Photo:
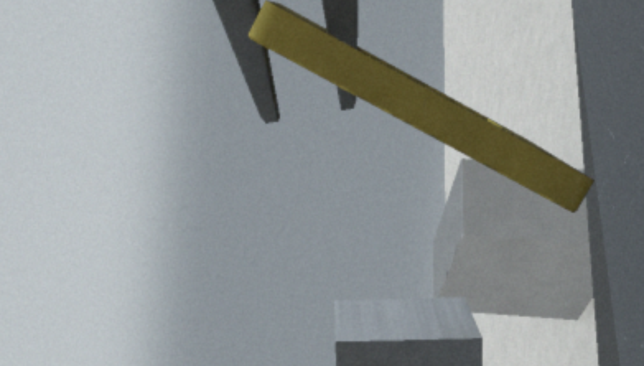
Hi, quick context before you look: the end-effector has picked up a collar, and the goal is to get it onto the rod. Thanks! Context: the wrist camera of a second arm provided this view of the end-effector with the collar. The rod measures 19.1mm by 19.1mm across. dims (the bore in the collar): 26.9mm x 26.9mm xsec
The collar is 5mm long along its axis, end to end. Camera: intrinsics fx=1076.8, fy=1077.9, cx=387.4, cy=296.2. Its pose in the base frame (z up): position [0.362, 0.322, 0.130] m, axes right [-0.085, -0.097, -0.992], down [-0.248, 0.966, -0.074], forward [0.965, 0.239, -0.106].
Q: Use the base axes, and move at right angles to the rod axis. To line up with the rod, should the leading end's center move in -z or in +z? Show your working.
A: Move right ≈ 0.0 mm, along [-0.10, -0.10, -0.99]
Move away from the camera ≈ -12.1 mm, along [0.99, -0.04, -0.10]
z: 0.0 × -0.99 + -12.1 × -0.1 = 1.2 mm
Answer: +z

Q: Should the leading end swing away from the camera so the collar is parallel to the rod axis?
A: yes

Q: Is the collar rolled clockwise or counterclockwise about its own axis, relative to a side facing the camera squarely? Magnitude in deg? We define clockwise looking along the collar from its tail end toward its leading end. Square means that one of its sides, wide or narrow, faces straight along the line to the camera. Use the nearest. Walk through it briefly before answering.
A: Across its leading end, its midline runs from (257, 33) to (542, 187)
Square to the camera, that would run from (259, 33) to (545, 189)
So it's rolled about 6° counterclockwise
Answer: 6° counterclockwise

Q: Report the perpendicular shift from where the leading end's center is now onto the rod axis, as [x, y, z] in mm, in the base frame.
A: [-12.0, 0.5, 1.2]

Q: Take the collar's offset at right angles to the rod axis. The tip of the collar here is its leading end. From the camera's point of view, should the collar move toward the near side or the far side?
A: Toward the near side.

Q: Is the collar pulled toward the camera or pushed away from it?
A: pushed

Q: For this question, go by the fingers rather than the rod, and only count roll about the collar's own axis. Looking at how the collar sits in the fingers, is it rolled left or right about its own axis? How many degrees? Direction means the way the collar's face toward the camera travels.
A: 1° right

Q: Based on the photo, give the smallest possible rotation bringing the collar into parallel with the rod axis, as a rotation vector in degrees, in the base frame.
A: [-29, 1, 0]

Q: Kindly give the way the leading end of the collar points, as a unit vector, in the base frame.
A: [0.02, 0.92, 0.38]
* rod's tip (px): (404, 318)
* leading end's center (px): (403, 112)
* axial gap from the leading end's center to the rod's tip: 26.7 mm
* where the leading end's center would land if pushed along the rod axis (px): (404, 294)
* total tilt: 29°
